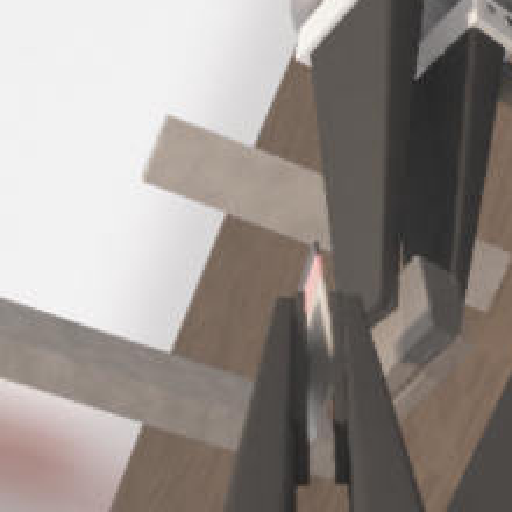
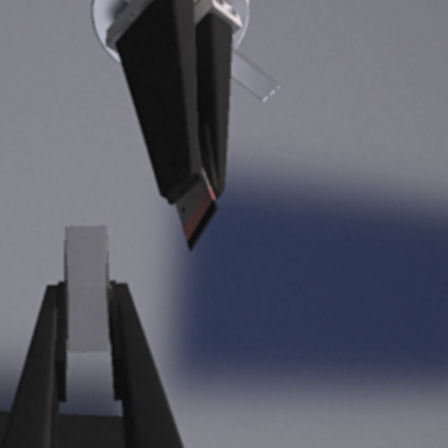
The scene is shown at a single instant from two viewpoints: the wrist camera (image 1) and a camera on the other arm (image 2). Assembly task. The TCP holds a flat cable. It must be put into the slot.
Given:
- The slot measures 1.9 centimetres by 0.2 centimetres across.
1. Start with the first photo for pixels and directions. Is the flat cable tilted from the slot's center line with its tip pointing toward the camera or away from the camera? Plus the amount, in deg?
5° toward
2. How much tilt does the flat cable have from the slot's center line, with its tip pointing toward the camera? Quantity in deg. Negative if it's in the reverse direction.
5
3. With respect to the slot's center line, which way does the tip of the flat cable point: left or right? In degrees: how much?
3° left
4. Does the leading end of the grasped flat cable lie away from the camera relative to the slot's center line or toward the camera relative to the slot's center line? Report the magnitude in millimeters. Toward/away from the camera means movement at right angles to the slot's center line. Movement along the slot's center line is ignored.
32 mm toward
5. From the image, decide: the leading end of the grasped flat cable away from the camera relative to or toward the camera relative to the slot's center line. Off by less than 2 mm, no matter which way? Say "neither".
Toward
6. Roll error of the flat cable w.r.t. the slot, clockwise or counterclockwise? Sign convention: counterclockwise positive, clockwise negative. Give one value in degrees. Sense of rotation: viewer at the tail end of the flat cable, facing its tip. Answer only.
21
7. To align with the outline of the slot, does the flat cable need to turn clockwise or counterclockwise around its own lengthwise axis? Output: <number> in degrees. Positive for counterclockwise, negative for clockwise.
-21
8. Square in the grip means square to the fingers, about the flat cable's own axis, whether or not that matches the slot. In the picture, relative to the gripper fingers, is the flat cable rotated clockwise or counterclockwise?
It's rotated clockwise.
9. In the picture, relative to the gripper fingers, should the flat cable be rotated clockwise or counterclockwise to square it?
It should be rotated counterclockwise.
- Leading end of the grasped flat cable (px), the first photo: (304, 276)
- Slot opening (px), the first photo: (410, 380)
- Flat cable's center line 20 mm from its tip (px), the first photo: (315, 351)
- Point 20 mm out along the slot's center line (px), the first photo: (422, 449)
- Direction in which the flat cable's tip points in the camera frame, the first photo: [-0.12, -0.70, 0.71]
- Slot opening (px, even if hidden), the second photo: (86, 260)
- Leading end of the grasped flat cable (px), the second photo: (203, 230)
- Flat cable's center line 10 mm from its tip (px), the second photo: (196, 208)
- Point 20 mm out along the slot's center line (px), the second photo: (85, 216)
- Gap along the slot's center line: 1 mm
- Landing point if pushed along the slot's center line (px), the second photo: (204, 231)
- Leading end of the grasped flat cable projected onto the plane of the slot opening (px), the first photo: (304, 274)
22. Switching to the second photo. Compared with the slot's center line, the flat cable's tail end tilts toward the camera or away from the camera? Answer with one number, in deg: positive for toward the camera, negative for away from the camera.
-1
